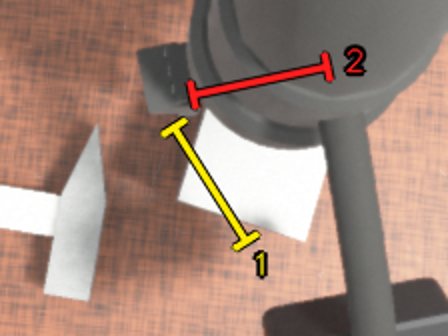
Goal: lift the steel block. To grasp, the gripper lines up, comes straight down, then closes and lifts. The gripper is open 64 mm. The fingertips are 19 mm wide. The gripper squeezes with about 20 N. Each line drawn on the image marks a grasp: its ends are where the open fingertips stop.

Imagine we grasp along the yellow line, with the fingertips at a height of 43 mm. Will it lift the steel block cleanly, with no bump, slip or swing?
No
